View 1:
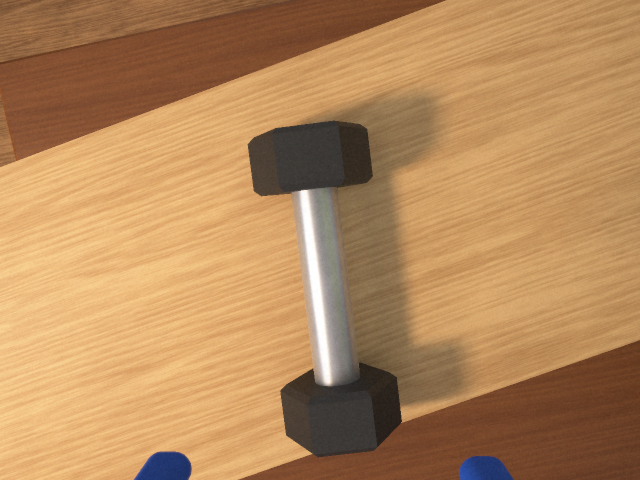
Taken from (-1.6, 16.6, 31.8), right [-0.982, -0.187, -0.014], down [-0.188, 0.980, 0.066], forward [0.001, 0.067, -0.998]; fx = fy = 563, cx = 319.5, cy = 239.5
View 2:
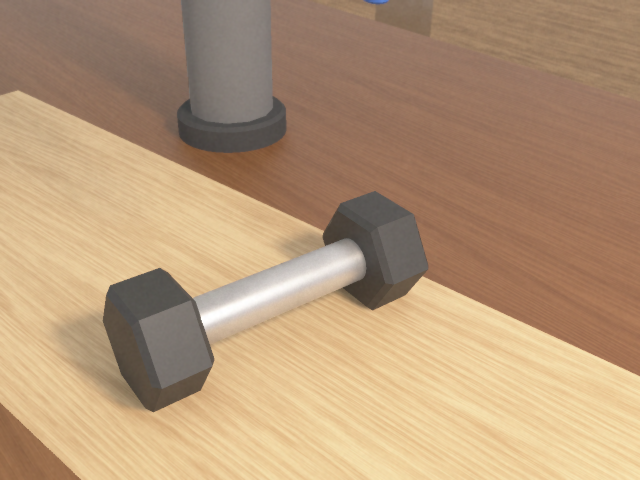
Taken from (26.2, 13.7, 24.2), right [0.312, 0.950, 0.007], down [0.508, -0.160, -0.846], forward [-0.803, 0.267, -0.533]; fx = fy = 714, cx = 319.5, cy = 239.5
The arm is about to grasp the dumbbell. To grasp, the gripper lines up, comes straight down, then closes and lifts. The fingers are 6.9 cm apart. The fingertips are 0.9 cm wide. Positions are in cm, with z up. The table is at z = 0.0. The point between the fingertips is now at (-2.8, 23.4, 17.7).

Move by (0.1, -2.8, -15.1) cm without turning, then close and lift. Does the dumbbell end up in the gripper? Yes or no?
Yes

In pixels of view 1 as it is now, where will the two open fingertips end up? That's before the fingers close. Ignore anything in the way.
(269, 280) and (401, 282)
